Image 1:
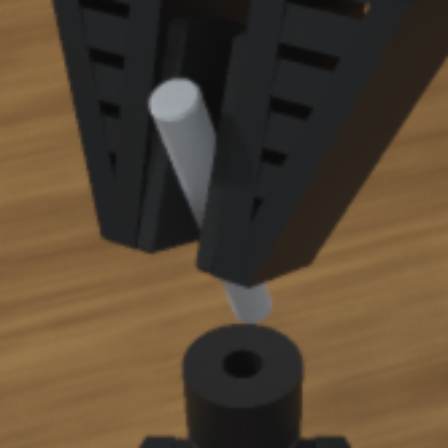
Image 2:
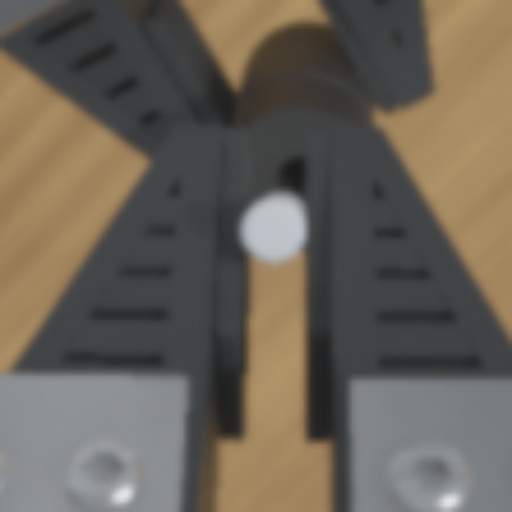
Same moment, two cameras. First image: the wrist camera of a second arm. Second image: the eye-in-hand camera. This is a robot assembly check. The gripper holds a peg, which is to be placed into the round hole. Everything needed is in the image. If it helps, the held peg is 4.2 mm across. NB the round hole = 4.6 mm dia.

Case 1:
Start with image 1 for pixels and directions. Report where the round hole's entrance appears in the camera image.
(242, 363)
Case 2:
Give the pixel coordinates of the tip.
(253, 307)
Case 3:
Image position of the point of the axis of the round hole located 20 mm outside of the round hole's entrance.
(239, 216)
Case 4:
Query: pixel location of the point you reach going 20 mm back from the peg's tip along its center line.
(209, 190)
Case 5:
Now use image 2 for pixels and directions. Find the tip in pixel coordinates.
(281, 218)
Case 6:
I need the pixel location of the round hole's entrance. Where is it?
(301, 180)
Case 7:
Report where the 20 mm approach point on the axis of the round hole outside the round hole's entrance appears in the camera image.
(295, 271)
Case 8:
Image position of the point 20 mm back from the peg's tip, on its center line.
(276, 225)
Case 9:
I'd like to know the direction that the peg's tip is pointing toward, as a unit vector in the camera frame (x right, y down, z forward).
[0.04, -0.01, 1.00]
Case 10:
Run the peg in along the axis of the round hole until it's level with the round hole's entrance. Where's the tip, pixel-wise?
(285, 180)
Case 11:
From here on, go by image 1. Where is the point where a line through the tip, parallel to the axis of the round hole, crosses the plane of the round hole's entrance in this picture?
(253, 367)
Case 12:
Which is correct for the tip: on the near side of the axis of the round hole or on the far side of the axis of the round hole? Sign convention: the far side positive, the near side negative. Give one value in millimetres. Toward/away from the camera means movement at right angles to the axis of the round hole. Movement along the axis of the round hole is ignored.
-1
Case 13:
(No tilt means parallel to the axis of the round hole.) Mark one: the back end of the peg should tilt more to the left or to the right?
right
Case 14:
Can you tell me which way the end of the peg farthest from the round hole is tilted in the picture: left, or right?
Left
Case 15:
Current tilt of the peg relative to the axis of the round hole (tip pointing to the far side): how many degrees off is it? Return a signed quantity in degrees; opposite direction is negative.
18
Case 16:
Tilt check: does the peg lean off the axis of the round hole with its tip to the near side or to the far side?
Far side
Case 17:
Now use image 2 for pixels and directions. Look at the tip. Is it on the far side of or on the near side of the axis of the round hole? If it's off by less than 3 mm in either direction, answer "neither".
neither
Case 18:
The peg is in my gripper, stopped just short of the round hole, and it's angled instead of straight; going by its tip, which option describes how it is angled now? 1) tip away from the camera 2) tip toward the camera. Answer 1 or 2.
1
